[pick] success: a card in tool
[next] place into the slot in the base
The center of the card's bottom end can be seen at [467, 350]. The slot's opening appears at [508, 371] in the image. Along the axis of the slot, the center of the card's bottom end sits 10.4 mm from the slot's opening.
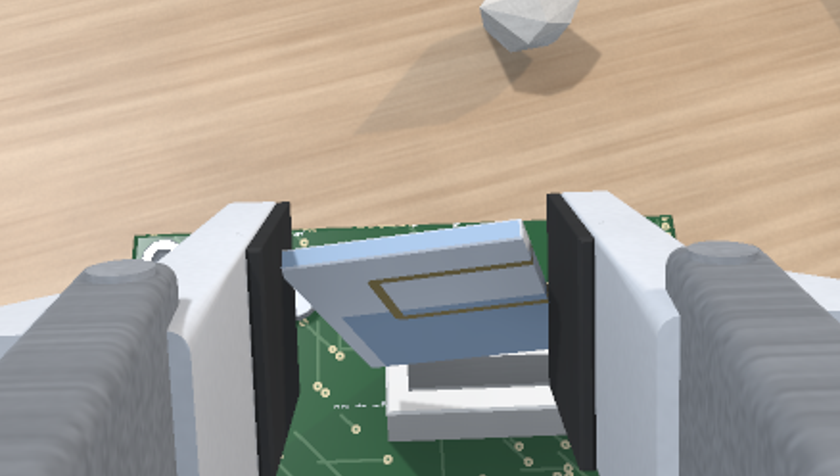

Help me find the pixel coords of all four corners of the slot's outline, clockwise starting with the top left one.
[407, 359], [606, 351], [610, 383], [408, 391]
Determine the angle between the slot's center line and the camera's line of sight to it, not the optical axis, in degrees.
19
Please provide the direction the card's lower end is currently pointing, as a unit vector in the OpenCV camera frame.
[0.26, 0.47, 0.84]
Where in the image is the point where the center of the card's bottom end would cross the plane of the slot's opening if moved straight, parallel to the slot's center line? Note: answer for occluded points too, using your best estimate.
[463, 376]
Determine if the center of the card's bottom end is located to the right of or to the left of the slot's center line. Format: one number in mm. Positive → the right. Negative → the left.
-6
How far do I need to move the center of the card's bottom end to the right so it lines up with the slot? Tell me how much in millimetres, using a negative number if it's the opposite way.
+6
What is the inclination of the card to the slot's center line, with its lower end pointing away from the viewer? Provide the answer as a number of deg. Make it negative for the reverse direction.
+4
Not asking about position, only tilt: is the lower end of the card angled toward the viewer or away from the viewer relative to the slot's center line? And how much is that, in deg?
4° away
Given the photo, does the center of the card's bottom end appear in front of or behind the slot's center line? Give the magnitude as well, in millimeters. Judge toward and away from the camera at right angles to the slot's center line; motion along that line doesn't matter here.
2 mm in front
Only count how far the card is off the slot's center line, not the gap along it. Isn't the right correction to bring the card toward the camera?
No
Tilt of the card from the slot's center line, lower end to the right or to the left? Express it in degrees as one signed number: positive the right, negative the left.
+14
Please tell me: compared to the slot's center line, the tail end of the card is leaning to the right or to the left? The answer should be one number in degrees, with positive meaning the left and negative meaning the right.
+14
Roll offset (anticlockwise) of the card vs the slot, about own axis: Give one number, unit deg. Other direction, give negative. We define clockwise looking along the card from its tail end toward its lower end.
-1
